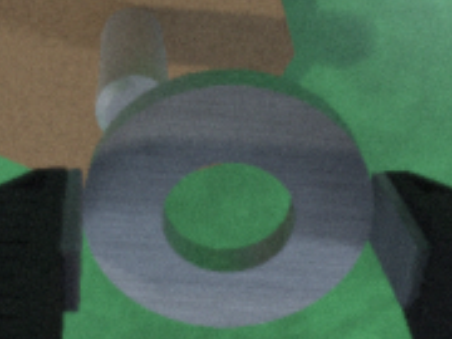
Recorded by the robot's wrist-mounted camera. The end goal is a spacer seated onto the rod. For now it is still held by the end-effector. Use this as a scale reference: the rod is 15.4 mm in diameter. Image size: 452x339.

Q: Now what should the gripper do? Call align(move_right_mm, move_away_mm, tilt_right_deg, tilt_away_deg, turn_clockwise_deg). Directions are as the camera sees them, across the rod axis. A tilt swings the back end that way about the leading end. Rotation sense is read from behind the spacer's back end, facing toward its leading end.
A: align(-13.6, 3.6, 5, -1, 0)
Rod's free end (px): (134, 115)
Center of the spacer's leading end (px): (227, 198)
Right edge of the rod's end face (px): (163, 112)
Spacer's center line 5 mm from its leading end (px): (228, 218)
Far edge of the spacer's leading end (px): (234, 302)
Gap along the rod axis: 39 mm
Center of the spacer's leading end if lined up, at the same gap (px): (137, 229)
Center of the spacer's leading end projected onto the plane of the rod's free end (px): (202, 90)
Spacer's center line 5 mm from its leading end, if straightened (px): (231, 217)
